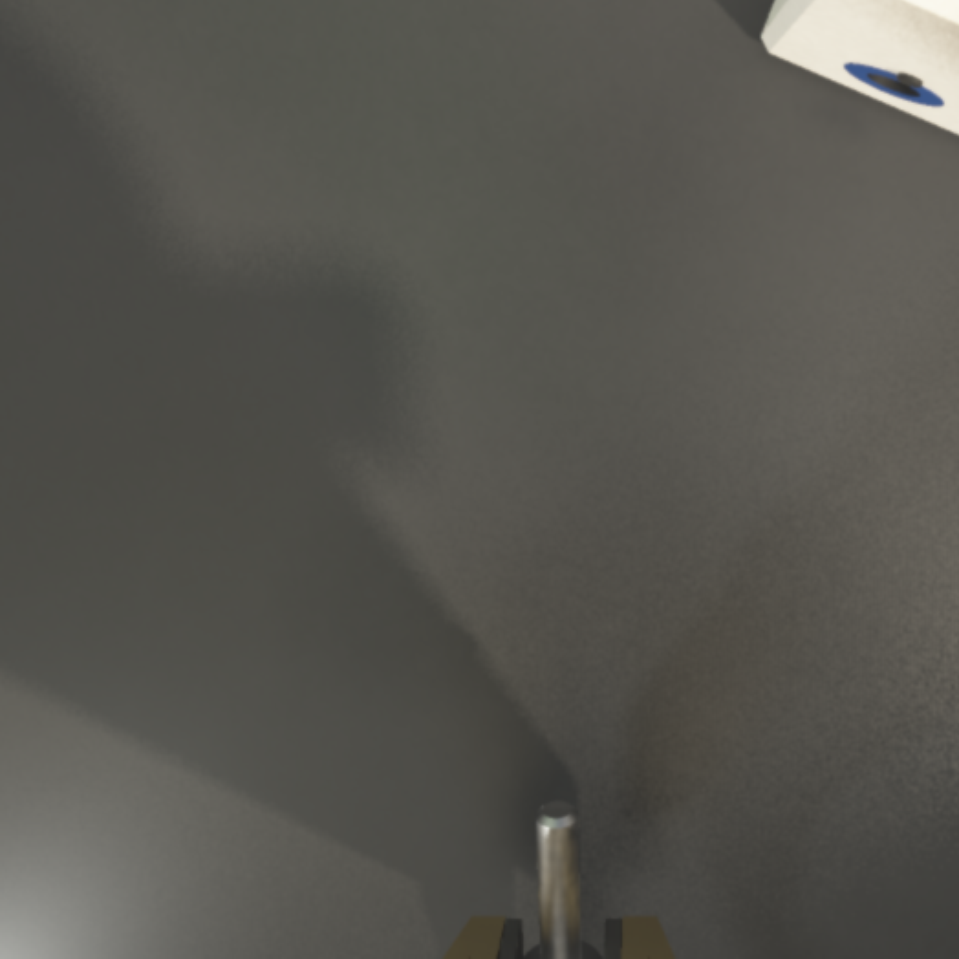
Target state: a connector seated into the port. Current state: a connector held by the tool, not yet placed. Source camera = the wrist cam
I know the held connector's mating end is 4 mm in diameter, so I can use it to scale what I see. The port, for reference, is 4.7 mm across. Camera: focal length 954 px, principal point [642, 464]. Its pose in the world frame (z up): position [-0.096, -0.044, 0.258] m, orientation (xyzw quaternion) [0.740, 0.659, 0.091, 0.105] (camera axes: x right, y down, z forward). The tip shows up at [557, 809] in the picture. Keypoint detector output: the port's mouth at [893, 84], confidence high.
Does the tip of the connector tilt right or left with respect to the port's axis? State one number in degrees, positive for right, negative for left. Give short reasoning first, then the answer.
Tip at [557, 809]
10 mm back along its center line: [559, 900]
If it were straight, that would be at [521, 892]
The difference has a component of 38.0 px right
At about 10.4 px/mm, that's 38.0 / 10.4 = 3.7 mm
Its back end leans asin(3.7 / 10) = 22° that way, so its tip points left
=> -22
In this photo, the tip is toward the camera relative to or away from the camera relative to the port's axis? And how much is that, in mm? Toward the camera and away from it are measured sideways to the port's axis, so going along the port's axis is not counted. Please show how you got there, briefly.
Tip at [557, 809], port at [893, 84]
Gap along the axis ≈ 69.8 mm
Pushed straight in, it lands at [877, 64]
Its miss has a component of 13.2 px toward the camera
Scale that way ≈ 2.59 px/mm
Offset = 13.2 / 2.59 = 5.1 mm
=> toward, 5.1 mm
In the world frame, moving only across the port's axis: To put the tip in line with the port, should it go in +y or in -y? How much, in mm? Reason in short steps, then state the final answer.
Move right ≈ 1.8 mm, along [0.47, 0.87, 0.17]
Move away from the camera ≈ 5.1 mm, along [0.08, 0.15, -0.98]
y: 1.8 × 0.87 + 5.1 × 0.15 = 2.3 mm
=> +y, 2.3 mm
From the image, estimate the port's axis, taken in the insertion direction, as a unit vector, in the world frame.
[-0.88, 0.47, 0.00]
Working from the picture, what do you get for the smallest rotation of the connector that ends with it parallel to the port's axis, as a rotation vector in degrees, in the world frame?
[1, 1, -22]
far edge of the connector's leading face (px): [560, 800]
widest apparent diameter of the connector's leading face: 30 px
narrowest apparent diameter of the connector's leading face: 18 px
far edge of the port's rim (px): [891, 89]
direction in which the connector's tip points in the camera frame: [0.00, -0.97, -0.25]
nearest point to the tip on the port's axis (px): [586, 788]
